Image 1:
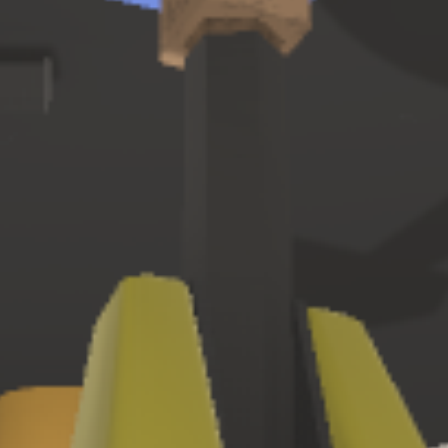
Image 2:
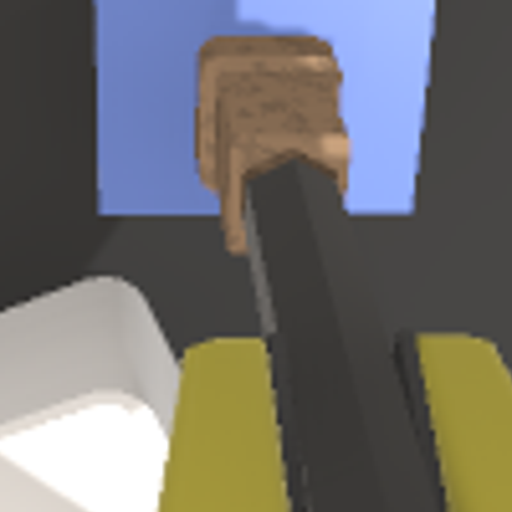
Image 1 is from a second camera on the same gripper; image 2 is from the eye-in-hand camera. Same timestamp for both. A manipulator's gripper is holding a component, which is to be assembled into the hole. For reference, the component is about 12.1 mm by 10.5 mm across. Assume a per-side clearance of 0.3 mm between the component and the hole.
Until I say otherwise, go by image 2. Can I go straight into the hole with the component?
Yes. It's lined up and straight, so guide it straight in.
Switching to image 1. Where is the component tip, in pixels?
(234, 56)
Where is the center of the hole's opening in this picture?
(233, 43)
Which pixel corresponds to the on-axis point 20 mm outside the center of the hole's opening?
(235, 189)
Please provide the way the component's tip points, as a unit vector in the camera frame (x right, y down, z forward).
[0.06, -0.94, 0.32]
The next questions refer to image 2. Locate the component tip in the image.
(290, 204)
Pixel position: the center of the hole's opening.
(288, 195)
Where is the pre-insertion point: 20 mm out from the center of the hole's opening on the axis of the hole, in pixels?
(312, 290)
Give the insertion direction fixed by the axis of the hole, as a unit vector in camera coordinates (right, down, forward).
[-0.02, -0.62, 0.78]
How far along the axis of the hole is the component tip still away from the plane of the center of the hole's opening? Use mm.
1.9 mm
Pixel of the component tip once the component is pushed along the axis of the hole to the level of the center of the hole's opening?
(288, 196)
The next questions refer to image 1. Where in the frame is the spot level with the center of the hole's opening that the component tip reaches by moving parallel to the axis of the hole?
(233, 43)
